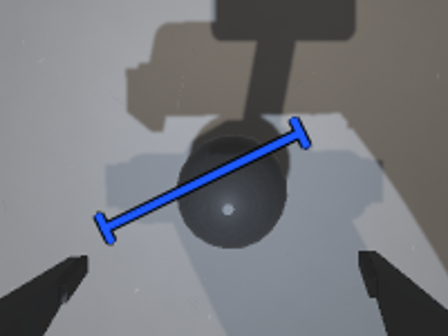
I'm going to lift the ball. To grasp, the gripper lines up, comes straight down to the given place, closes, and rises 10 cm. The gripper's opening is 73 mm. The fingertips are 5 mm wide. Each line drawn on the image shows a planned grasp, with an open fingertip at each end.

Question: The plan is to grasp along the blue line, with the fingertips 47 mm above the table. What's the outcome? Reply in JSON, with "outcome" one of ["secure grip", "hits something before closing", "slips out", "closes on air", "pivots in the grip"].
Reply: {"outcome": "closes on air"}
